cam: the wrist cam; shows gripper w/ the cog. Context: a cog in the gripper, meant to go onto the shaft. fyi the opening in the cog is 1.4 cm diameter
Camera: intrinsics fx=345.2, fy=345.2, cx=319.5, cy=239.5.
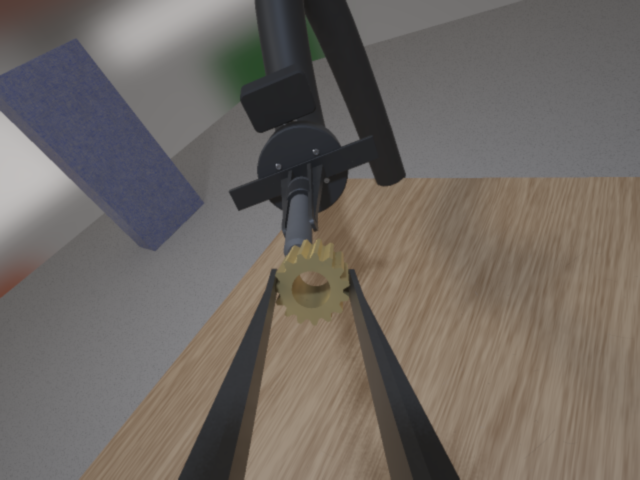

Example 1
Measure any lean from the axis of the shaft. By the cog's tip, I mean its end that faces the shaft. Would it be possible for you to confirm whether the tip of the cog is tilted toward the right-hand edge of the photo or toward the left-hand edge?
It is tilted toward the right-hand edge.
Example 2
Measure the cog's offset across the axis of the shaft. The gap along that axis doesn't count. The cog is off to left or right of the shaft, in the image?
Right
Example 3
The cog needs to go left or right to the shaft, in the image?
Left
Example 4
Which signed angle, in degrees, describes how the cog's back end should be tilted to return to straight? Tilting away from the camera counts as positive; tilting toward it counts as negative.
+12.1°
